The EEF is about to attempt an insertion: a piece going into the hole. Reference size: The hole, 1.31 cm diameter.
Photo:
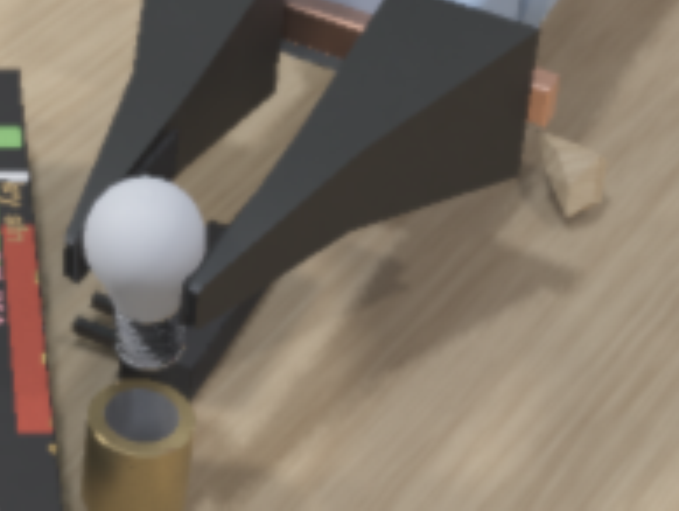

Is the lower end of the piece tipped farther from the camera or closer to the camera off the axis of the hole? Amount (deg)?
farther, 6°
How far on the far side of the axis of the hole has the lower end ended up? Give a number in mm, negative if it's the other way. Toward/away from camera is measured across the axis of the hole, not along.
3.7
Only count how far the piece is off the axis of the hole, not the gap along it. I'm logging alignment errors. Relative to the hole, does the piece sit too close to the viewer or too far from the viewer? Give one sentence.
It sits too far from the viewer.
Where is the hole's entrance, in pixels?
[141, 415]
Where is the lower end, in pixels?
[149, 345]
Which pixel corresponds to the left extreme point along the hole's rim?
[104, 411]
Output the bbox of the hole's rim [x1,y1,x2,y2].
[104, 389, 179, 442]
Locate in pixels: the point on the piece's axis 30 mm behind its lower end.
[143, 216]
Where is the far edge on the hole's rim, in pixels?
[144, 389]
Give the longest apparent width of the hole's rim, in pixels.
76 px
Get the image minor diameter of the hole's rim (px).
53 px
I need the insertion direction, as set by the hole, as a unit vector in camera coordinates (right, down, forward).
[-0.08, 0.89, 0.44]
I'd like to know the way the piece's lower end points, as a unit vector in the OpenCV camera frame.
[0.04, 0.85, 0.53]
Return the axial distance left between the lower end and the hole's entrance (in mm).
12.4 mm
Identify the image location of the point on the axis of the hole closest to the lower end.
[147, 360]
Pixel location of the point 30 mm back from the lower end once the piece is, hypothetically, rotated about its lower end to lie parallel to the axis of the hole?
[165, 206]
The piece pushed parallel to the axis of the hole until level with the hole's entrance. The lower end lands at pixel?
[143, 400]
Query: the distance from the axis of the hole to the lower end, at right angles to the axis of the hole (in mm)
3.7 mm
